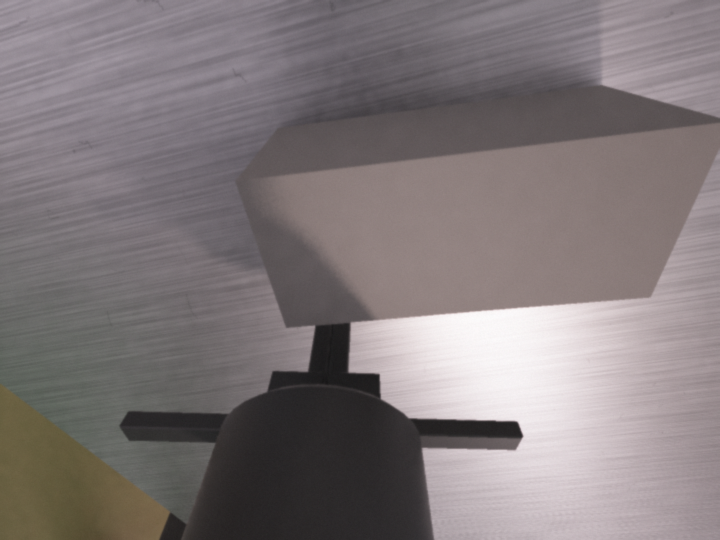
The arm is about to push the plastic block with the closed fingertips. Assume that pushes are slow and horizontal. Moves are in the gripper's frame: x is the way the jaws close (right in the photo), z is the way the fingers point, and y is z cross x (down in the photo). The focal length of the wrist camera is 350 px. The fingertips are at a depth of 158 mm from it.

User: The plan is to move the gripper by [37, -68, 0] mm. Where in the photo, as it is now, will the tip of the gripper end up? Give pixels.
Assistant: [441, 169]

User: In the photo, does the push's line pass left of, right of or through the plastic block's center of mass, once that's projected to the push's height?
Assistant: Left of it

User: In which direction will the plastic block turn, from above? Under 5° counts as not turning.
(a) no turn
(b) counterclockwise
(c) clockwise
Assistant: c

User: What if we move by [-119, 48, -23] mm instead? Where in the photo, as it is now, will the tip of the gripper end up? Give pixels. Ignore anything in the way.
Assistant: [83, 415]

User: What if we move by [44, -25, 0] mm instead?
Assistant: [441, 272]

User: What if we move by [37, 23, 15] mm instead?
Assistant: [407, 329]

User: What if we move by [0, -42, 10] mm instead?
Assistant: [335, 220]
